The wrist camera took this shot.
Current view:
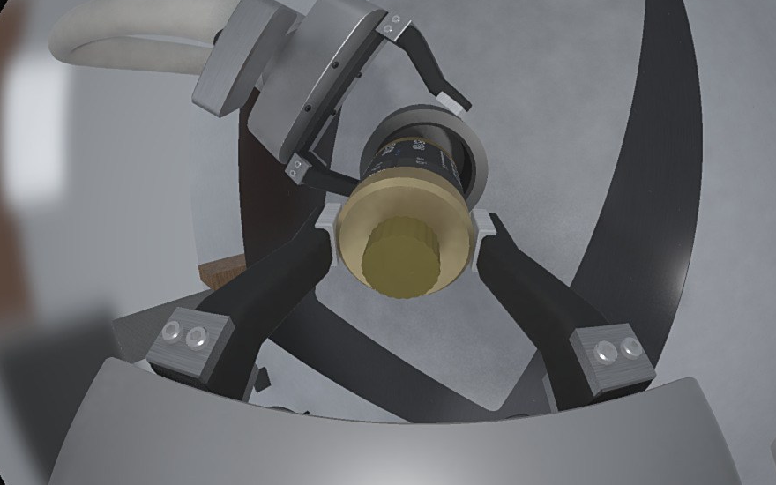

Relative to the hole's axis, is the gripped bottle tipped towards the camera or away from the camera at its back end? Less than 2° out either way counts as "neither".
neither
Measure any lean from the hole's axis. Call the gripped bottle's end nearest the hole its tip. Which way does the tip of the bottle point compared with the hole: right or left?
Right
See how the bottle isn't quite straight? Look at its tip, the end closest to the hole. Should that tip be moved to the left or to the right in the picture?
Left
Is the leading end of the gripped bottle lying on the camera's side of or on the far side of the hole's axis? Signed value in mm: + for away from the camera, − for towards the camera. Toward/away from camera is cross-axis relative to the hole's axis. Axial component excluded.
2
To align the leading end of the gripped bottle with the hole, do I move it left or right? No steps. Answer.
right
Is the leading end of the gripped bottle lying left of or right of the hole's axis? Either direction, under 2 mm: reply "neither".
left
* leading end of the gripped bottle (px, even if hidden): (413,180)
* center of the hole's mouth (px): (424,174)
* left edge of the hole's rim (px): (375,177)
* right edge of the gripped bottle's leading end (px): (454,178)
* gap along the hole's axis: 4 mm
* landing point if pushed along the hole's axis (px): (413,177)
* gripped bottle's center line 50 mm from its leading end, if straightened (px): (413,224)
